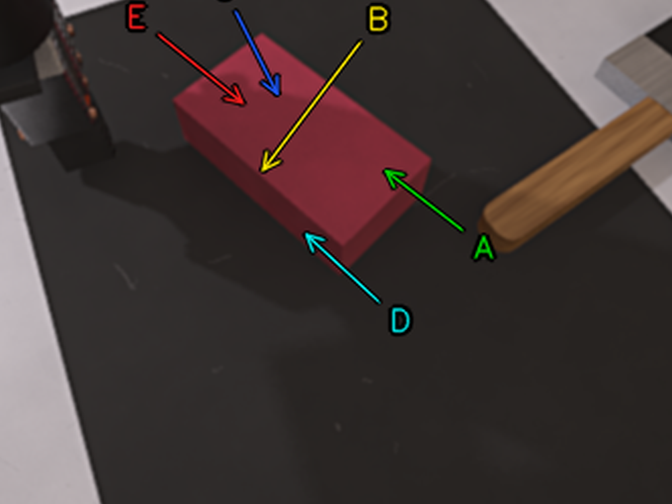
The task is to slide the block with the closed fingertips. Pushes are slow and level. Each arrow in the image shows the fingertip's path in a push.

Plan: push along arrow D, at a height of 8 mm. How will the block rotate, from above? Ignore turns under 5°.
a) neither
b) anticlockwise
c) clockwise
c
